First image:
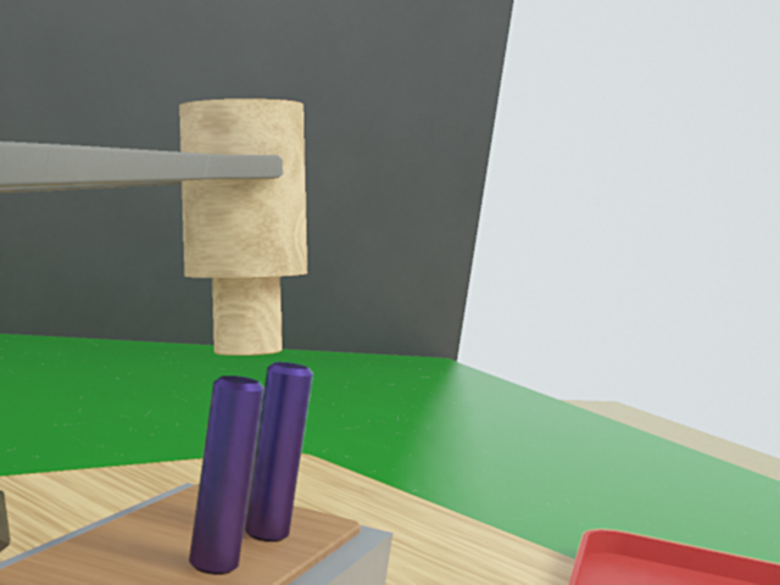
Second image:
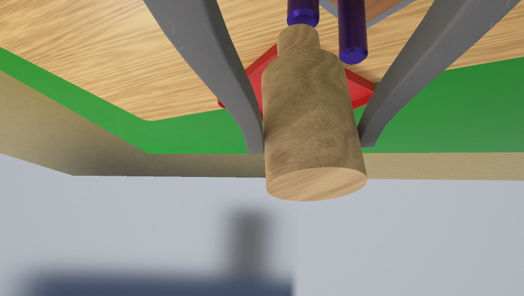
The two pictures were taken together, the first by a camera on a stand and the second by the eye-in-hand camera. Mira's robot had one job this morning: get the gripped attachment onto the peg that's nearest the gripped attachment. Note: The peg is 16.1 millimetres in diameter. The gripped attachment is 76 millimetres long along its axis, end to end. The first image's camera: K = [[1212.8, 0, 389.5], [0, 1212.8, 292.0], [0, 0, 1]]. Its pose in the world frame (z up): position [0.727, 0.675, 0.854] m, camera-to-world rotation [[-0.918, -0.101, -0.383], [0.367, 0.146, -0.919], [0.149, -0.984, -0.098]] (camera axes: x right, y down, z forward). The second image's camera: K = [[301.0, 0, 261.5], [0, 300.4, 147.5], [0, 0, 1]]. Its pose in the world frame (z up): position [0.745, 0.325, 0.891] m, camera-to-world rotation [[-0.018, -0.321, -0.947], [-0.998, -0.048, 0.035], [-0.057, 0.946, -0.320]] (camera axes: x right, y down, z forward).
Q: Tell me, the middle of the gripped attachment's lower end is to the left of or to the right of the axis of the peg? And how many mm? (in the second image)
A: left, 2.4 mm
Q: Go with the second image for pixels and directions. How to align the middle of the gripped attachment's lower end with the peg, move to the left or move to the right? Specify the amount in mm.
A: right, 2.4 mm
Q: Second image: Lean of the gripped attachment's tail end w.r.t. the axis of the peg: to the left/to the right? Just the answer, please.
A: right
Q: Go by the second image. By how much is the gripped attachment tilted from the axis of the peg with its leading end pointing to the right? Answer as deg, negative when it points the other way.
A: -6
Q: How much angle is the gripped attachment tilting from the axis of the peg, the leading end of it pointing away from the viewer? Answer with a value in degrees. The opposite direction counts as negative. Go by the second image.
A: 8
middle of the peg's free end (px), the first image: (239, 379)
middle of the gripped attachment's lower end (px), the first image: (248, 351)
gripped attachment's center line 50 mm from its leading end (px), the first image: (243, 189)
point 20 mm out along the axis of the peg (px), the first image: (248, 316)
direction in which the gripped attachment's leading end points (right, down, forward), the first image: [0.02, 1.00, 0.06]
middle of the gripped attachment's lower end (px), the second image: (297, 40)
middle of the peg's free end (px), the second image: (302, 23)
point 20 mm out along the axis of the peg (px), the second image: (302, 57)
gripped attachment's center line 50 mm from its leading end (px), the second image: (308, 127)
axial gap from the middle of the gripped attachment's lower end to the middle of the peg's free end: 9.6 mm
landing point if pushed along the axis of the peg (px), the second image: (297, 24)
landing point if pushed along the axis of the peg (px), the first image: (243, 381)
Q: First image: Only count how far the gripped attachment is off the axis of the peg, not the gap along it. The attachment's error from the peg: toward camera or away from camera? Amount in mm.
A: Toward camera, 2.1 mm.
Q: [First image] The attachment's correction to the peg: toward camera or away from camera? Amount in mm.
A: Away from camera, 2.1 mm.
